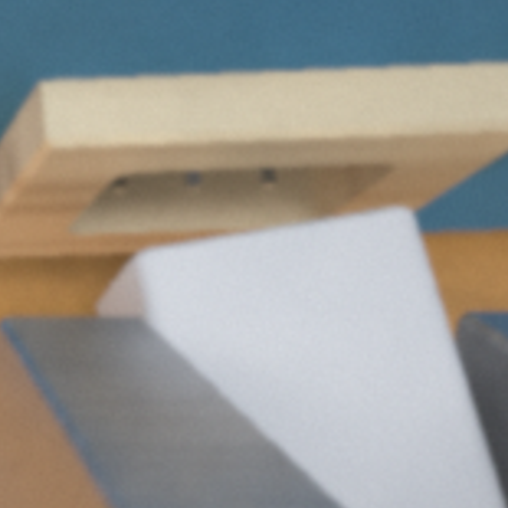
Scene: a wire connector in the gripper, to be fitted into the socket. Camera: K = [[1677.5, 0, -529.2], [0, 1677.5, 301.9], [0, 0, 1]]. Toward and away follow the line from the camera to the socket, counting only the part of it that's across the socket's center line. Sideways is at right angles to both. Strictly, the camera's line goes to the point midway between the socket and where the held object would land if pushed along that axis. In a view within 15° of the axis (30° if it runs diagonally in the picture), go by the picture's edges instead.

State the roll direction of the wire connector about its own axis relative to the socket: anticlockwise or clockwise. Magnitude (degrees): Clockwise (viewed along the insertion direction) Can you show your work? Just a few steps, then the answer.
Across its leading end, its midline runs from (111, 278) to (378, 233)
Matched to the socket, that would run from (114, 276) to (374, 236)
So it's rolled about 4° anticlockwise
Answer: anticlockwise, 4°
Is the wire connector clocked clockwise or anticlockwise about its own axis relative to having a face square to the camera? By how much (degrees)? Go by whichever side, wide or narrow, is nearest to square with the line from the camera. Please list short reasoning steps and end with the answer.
Across its leading end, its midline runs from (111, 278) to (378, 233)
Square to the camera, that would run from (110, 288) to (386, 221)
So it's rolled about 19° clockwise
Answer: clockwise, 19°
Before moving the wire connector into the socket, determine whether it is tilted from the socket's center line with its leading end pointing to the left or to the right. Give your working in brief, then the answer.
Leading end at (243, 256)
10 mm back along its center line: (294, 433)
If it were straight, that would be at (267, 437)
The difference has a component of 26.7 px to the right
At about 20.82 px/mm, that's 26.7 / 20.82 = 1.3 mm
Its back end leans asin(1.3 / 10) = 7° that way, so its leading end points to the left
Answer: left
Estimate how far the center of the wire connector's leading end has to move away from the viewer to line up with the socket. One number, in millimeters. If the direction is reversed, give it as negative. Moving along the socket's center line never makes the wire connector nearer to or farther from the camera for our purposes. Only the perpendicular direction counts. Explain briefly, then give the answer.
Leading end at (243, 256), socket at (222, 200)
Gap along the axis ≈ 3.8 mm
Pushed straight in, it lands at (235, 189)
Its miss has a component of 9.2 px toward the viewer
Scale that way ≈ 5.0 px/mm
Offset = 9.2 / 5.0 = 1.8 mm
Answer: 1.8
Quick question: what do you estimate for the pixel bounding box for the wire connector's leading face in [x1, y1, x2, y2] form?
[91, 201, 417, 304]
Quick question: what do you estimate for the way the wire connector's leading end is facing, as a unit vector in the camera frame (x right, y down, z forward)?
[-0.13, -0.95, 0.29]
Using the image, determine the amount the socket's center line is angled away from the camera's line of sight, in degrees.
74°
